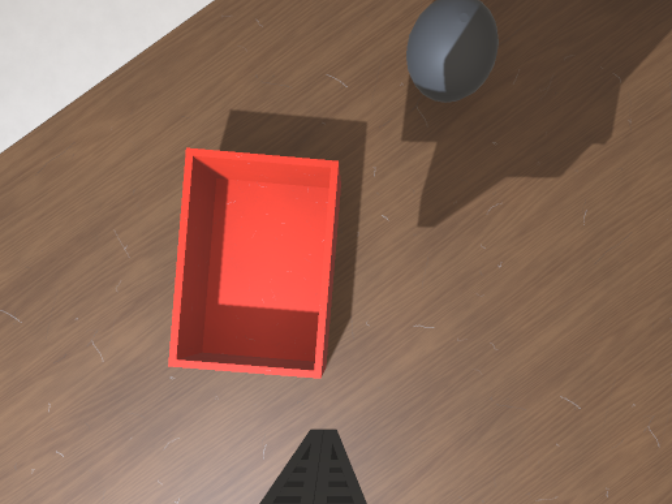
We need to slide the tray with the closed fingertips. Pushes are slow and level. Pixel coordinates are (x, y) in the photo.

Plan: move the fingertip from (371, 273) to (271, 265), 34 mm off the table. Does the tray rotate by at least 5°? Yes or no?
No
